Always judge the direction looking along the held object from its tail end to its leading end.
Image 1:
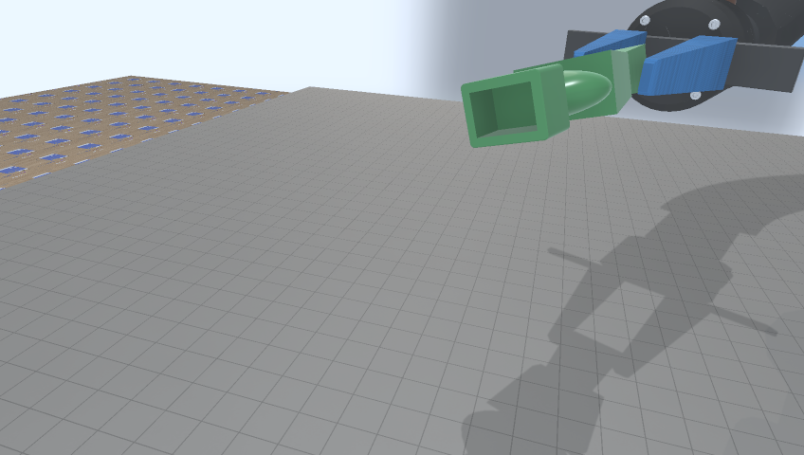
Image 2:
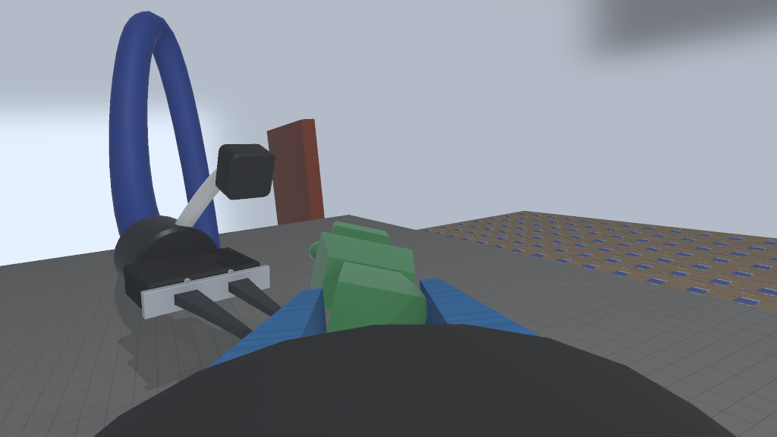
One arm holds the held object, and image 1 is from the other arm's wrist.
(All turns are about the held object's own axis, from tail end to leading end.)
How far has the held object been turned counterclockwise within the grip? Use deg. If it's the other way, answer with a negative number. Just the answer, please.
-16.9
